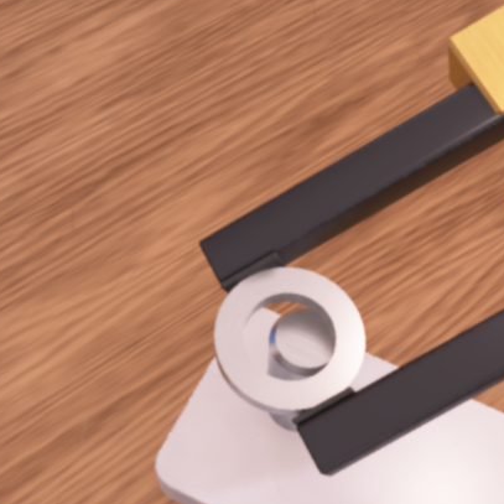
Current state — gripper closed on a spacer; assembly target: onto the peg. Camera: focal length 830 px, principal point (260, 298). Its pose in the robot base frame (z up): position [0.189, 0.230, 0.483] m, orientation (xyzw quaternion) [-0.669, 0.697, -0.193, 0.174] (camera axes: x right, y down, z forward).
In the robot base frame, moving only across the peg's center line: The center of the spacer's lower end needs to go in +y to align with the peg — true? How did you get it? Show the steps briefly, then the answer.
Move right ≈ 4.7 mm, along [-0.17, -0.98, 0.00]
Move away from the camera ≈ 3.6 mm, along [0.98, -0.17, 0.00]
y: 4.7 × -0.98 + 3.6 × -0.17 = -5.2 mm
Final answer: no

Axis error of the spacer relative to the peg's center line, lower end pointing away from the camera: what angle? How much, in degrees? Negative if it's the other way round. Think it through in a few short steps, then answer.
If it were straight, the spacer would be seen about 27° from end-on
It's seen about 21° from end-on
Its top leans 27 - 21 = 6° towards the camera, so its lower end points away from the camera
Final answer: 6

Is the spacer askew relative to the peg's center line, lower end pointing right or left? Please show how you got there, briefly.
Lower end at (287, 343)
10 mm back along its center line: (292, 328)
If it were straight, that would be at (289, 323)
The difference has a component of 3.8 px right
At about 4.42 px/mm, that's 3.8 / 4.42 = 0.9 mm
Its top leans asin(0.9 / 10) = 5° that way, so its lower end points left
Final answer: left

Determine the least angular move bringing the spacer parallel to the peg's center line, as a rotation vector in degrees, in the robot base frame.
[-4, 7, 0]

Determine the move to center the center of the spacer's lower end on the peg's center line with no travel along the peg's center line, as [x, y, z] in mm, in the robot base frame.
[2.7, -5.3, 0.0]

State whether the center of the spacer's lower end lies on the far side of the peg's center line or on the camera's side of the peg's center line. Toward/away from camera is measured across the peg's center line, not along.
camera's side

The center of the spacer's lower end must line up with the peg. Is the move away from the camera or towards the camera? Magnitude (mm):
away, 3.6 mm

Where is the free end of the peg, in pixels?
(308, 338)

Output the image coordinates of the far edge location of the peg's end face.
(311, 310)

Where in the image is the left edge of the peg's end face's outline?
(275, 334)

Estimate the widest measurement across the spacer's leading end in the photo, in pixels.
147 px

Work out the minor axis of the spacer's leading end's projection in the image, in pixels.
137 px

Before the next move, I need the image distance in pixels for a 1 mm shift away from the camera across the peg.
3.7

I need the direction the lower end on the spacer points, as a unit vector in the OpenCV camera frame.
[-0.08, 0.39, 0.92]

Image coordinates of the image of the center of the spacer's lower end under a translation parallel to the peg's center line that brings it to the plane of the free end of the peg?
(286, 348)
